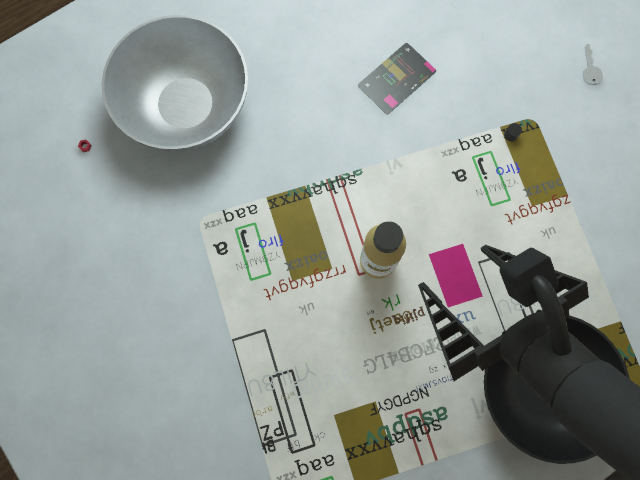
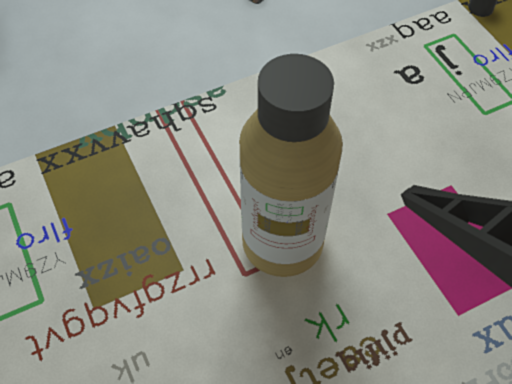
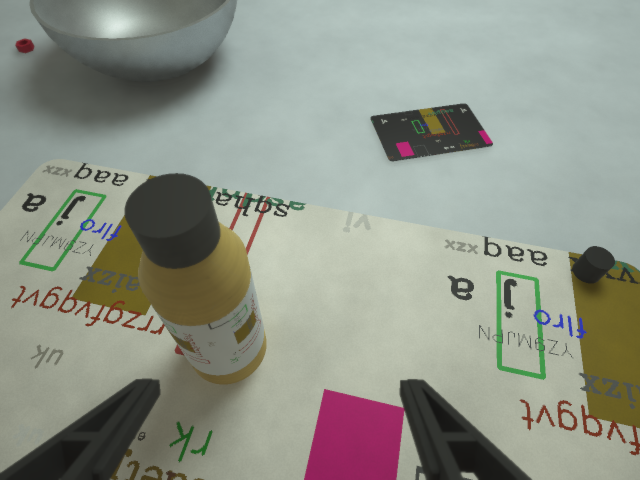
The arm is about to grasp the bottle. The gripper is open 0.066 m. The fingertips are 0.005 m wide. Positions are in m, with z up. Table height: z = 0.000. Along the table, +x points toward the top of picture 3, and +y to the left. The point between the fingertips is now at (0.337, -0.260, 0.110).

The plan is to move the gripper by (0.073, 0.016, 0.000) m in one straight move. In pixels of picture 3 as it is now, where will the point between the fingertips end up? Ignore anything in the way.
(248, 190)

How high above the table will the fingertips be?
0.110 m

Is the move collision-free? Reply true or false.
false
